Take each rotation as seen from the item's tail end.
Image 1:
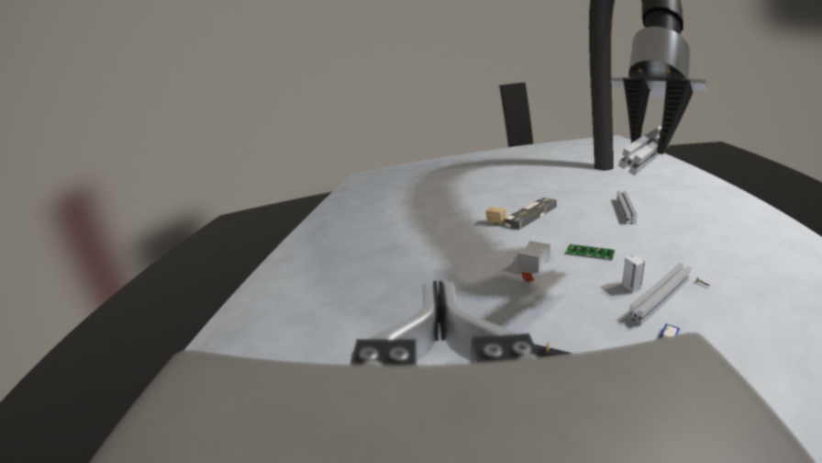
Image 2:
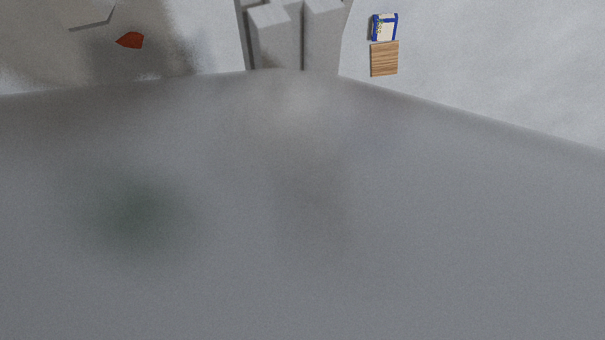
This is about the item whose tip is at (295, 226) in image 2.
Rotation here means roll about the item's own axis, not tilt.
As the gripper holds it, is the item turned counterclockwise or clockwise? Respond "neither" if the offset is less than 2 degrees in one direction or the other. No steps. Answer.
counterclockwise

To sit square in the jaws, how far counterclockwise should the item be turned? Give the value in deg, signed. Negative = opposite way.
-23

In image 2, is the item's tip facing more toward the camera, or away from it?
away
